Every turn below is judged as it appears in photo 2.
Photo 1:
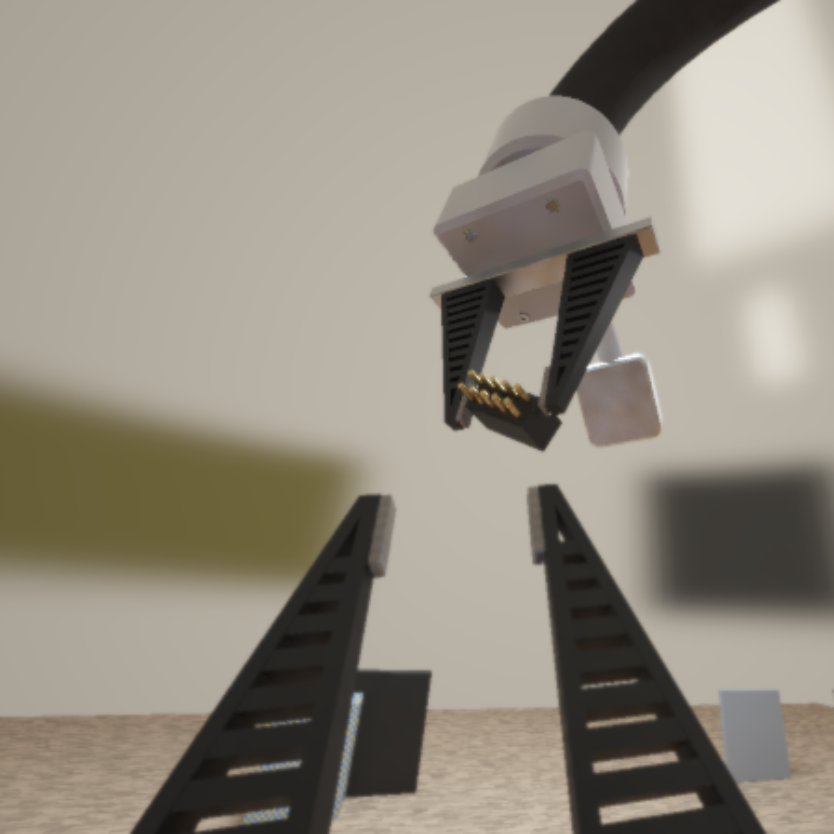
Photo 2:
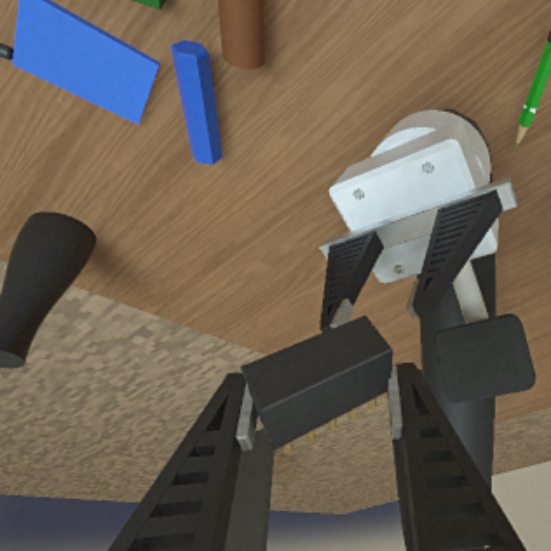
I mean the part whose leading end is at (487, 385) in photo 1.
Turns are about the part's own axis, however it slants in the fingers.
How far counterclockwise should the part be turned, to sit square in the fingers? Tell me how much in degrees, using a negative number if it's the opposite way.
-27.0
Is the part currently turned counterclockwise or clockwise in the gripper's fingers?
Counterclockwise
